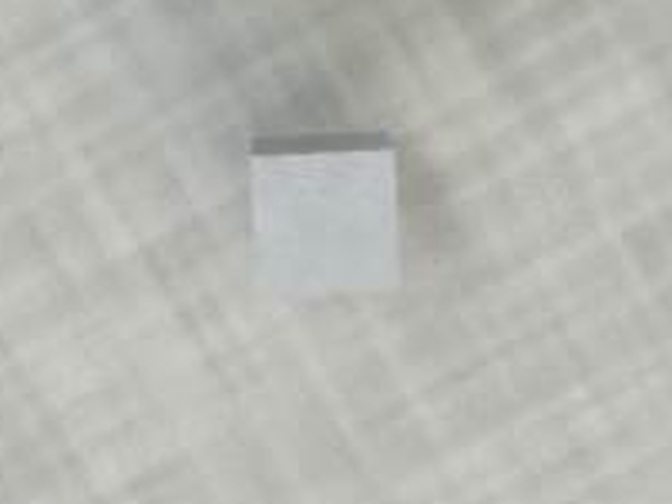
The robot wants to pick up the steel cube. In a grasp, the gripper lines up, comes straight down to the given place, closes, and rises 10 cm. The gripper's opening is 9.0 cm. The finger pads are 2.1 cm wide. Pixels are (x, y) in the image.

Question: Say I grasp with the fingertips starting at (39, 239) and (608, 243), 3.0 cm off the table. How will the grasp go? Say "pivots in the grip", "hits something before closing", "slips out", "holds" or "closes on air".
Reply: closes on air
